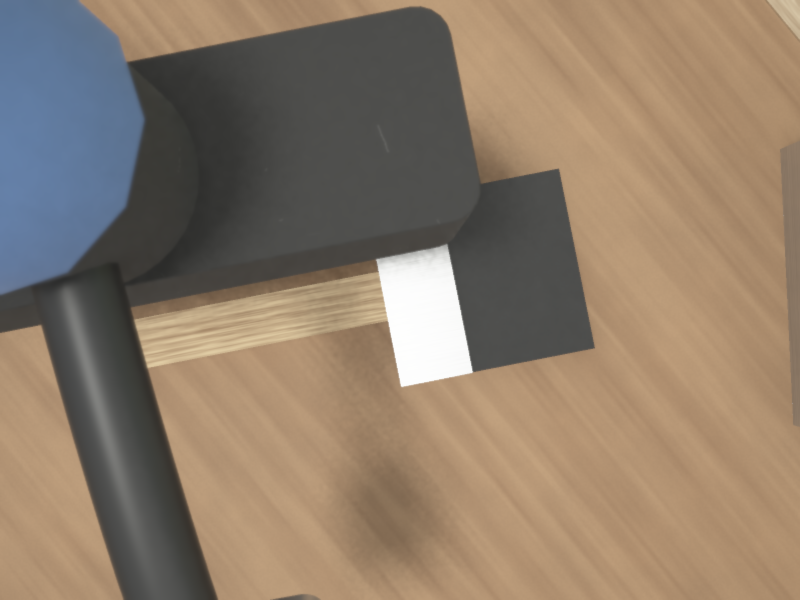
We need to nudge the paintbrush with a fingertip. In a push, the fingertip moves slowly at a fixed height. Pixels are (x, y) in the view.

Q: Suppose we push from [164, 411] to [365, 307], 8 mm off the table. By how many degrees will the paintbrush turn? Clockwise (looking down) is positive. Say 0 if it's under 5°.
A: 7
